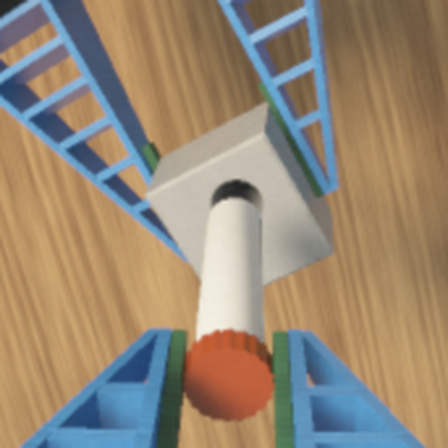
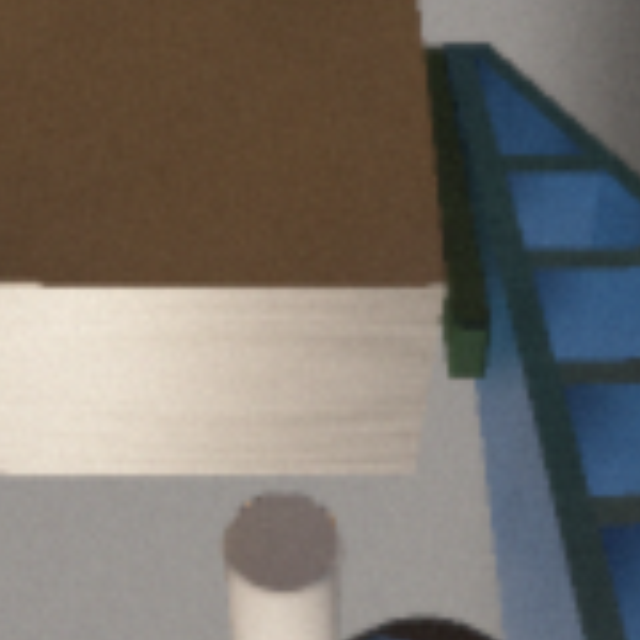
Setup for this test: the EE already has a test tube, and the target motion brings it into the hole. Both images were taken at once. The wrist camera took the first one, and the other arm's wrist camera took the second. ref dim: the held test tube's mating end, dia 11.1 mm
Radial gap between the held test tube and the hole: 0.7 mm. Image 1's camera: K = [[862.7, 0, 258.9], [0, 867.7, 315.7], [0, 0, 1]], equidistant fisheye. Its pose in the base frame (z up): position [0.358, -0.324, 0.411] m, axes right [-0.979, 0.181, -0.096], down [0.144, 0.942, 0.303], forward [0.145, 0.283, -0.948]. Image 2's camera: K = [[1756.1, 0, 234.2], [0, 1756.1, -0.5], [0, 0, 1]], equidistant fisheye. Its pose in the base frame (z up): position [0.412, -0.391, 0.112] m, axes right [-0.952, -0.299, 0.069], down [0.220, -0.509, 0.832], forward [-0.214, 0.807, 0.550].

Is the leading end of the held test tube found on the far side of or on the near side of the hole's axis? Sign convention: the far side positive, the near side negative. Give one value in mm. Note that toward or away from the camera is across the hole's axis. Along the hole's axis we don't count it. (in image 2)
-5.1

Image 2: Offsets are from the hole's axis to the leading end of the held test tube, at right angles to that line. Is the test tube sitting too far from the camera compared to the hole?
No

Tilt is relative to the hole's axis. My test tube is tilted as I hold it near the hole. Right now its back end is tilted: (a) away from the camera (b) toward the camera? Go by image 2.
a

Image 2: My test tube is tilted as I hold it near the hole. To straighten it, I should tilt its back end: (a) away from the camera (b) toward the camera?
b

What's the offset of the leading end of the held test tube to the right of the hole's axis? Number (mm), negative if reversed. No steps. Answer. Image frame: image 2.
4.8

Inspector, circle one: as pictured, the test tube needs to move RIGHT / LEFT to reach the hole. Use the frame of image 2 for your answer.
Left

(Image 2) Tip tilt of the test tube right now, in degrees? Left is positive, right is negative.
+2°

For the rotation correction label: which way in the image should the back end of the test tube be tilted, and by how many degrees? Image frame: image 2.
Left, 2°
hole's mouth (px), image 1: [237, 204]
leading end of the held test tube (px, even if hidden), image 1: [234, 221]
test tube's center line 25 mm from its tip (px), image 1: [232, 282]
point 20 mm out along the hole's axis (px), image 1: [229, 241]
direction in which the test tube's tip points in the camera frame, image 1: [-0.01, -0.53, 0.85]
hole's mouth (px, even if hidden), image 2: [230, 347]
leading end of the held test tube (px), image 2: [282, 541]
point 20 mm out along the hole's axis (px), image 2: [230, 466]
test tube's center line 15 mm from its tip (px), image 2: [284, 601]
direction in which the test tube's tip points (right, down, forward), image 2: [-0.04, -0.66, -0.75]
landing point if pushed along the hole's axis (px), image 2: [289, 402]
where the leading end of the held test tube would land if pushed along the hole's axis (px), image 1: [243, 177]

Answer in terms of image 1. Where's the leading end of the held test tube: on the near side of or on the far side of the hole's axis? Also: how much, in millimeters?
7.1 mm to the near side

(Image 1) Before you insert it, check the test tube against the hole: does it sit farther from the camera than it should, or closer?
Closer
